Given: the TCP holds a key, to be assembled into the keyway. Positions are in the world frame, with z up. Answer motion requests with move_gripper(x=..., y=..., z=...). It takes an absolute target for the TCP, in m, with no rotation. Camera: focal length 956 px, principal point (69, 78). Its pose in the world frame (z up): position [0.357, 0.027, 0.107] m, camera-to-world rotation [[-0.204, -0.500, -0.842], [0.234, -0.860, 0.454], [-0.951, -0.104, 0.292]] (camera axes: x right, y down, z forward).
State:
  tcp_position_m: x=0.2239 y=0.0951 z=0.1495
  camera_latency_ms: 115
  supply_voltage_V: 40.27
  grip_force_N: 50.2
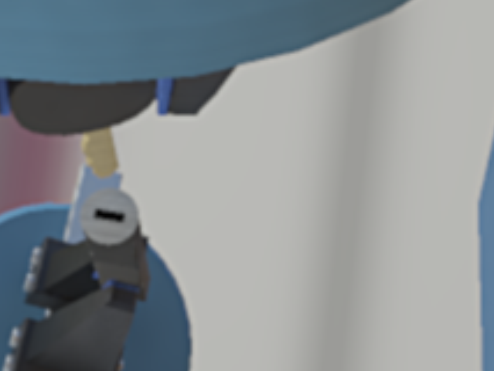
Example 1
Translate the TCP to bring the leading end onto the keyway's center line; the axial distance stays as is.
move_gripper(x=0.2239, y=0.0926, z=0.1495)
